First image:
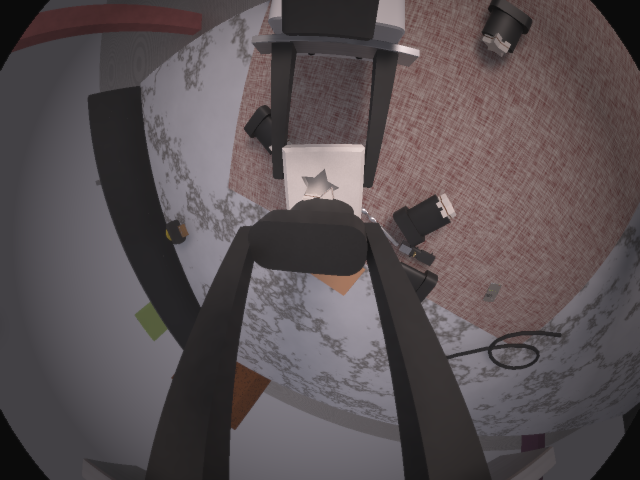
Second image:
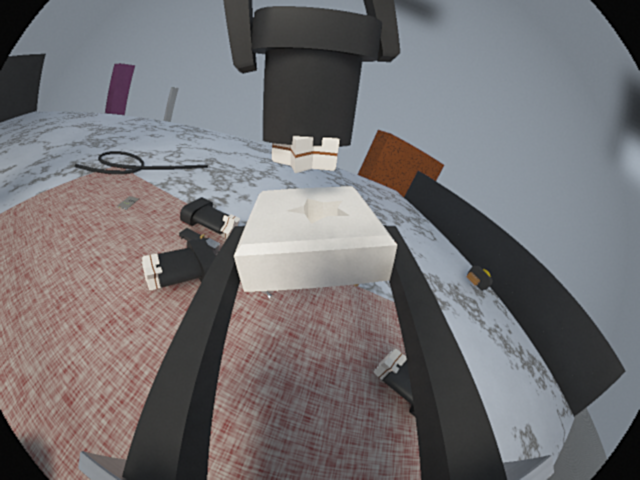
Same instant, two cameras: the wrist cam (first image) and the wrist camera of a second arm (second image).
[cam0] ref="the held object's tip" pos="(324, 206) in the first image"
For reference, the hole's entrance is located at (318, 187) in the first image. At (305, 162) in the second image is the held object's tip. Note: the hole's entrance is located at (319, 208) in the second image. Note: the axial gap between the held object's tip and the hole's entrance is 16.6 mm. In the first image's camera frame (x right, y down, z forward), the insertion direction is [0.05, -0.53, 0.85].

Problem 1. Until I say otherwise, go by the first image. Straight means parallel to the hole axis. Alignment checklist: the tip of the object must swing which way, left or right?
left
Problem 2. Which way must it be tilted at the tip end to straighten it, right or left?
left
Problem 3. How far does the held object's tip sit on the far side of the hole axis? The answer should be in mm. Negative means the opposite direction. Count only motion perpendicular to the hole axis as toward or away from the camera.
+5
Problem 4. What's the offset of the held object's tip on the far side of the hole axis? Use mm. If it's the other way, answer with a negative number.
+5
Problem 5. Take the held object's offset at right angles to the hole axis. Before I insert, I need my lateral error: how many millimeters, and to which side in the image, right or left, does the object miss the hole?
5 mm, right
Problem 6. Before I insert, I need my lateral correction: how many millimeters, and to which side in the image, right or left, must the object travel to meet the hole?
5 mm, left
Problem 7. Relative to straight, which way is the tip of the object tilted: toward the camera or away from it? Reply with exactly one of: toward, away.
away
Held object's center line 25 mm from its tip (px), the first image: (318, 221)
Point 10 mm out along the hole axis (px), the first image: (317, 193)
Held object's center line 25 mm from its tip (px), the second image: (310, 93)
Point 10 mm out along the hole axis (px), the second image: (318, 182)
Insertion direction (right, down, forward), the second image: [0.01, 0.86, 0.51]
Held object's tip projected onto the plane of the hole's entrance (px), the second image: (307, 204)
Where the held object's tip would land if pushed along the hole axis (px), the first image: (325, 195)
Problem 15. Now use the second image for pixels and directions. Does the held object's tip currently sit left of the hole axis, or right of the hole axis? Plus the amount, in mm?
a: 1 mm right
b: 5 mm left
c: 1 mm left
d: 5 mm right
b
